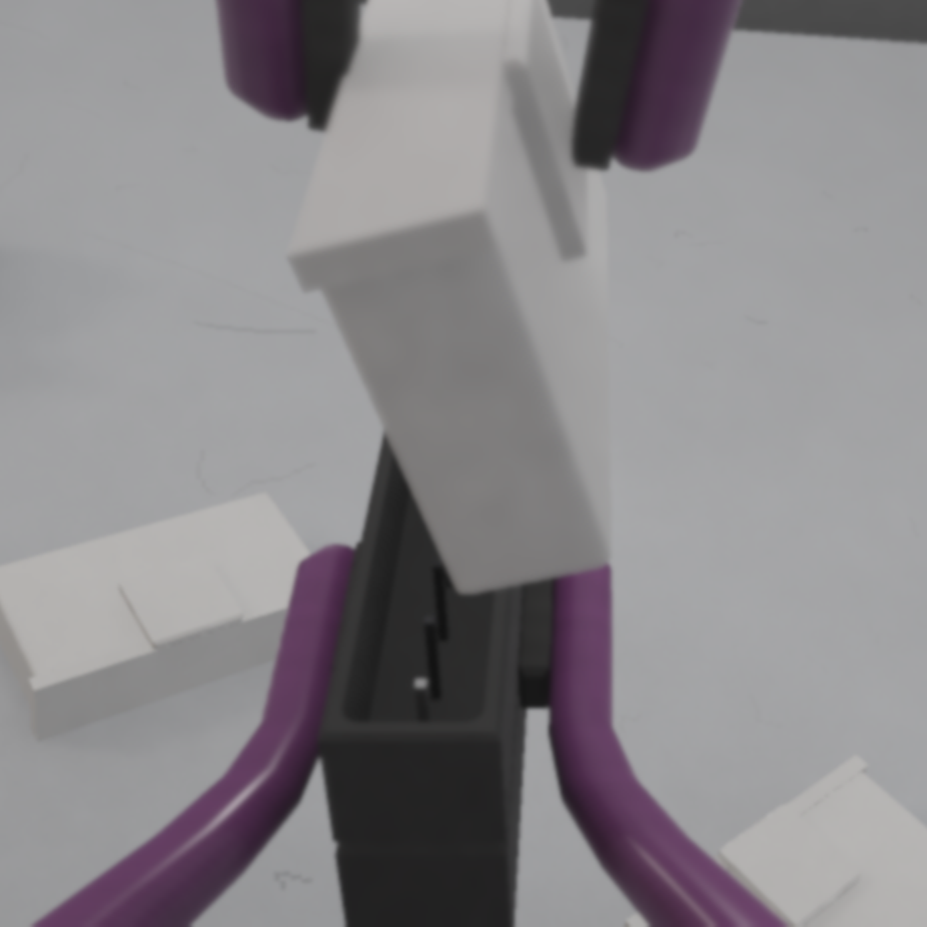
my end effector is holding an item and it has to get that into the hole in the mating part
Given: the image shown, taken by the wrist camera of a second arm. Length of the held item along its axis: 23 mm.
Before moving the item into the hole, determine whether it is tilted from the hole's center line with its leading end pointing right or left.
right

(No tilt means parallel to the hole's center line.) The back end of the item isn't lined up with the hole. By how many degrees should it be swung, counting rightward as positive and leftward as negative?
+15°
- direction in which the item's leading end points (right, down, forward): [0.26, 0.79, 0.55]

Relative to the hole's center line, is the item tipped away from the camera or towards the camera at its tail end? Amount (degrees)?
towards, 1 deg
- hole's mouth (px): (440, 520)
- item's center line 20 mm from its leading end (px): (442, 81)
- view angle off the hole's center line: 51 deg
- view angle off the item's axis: 56 deg
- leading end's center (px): (544, 363)

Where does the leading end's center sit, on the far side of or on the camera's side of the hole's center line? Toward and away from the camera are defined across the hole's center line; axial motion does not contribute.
camera's side

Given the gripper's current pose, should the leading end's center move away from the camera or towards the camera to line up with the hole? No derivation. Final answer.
away

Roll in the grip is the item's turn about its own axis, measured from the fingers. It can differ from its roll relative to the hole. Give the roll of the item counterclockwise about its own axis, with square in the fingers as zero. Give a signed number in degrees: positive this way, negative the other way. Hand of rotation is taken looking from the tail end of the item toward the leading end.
1
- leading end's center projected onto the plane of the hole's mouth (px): (550, 598)

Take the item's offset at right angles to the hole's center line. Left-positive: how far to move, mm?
7.6 mm

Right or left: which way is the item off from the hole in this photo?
It's off to the right.
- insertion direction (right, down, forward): [0.00, 0.85, 0.53]
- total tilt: 15 deg
